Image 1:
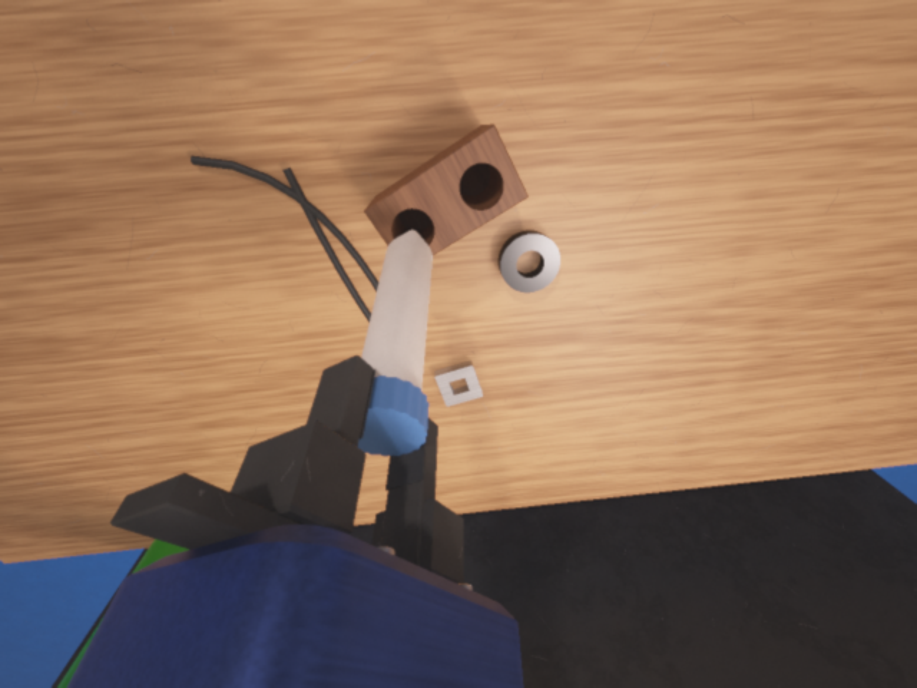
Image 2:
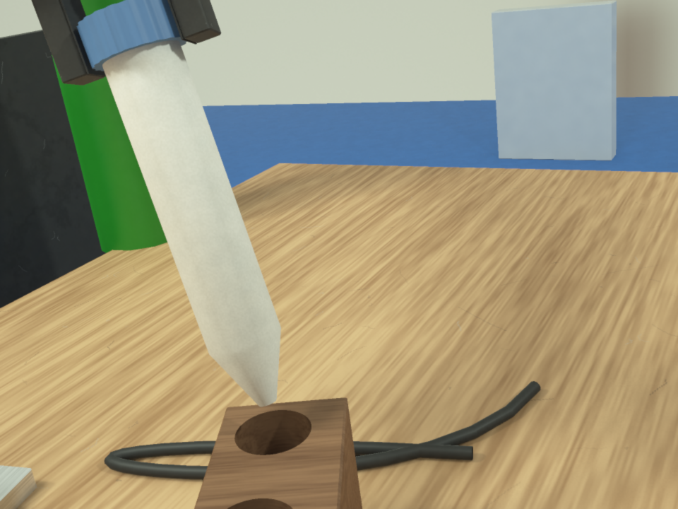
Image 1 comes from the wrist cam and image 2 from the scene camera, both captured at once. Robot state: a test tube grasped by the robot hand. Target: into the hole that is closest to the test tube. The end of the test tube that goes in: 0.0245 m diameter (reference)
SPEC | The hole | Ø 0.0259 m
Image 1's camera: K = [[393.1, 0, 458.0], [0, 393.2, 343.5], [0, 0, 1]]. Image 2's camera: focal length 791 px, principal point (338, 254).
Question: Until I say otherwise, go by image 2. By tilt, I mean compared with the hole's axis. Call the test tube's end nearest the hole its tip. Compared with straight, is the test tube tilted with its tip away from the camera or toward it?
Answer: It's tilted with its tip toward the camera.
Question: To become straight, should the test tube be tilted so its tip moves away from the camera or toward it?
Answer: It should be tilted so its tip moves away from the camera.
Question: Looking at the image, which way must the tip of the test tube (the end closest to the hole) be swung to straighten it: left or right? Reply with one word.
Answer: left
